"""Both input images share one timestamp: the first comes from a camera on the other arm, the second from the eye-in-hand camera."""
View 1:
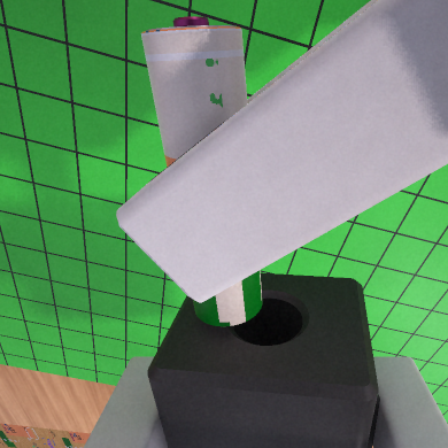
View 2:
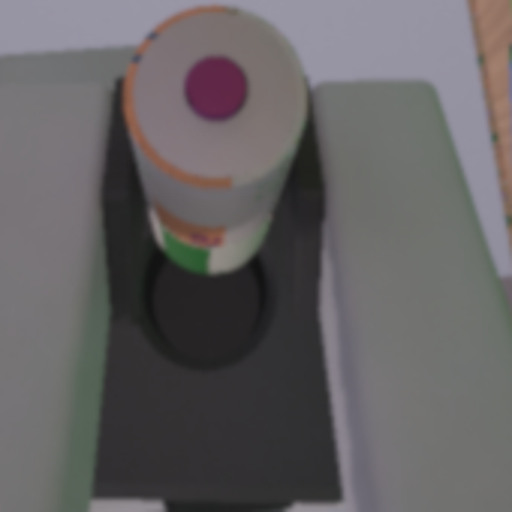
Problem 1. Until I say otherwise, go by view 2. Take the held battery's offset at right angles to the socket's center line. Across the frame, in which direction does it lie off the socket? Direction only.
right

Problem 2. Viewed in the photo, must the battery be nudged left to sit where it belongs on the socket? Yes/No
Yes

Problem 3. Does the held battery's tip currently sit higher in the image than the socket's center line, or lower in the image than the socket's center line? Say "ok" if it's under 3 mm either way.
higher

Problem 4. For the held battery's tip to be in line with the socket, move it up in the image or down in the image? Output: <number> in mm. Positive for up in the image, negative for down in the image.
-8.3

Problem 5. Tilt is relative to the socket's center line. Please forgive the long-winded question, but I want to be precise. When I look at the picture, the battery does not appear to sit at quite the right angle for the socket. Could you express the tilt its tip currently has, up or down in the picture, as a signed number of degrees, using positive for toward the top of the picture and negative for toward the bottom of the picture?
-2.0°

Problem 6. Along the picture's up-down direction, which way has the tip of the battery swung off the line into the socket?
Downward
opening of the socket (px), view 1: [267, 315]
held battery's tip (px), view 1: [229, 305]
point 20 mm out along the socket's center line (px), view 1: [265, 230]
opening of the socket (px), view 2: [204, 286]
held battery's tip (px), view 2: [210, 209]
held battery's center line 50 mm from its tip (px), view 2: [216, 90]
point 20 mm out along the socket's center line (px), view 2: [202, 270]
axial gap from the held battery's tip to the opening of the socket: 1.5 mm
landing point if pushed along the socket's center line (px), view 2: [210, 211]
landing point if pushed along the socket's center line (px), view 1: [229, 310]

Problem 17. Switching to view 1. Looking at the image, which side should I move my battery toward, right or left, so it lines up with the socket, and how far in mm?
Right, 8.0 mm

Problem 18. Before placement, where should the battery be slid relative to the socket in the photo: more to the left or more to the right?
It should be slid more to the right.
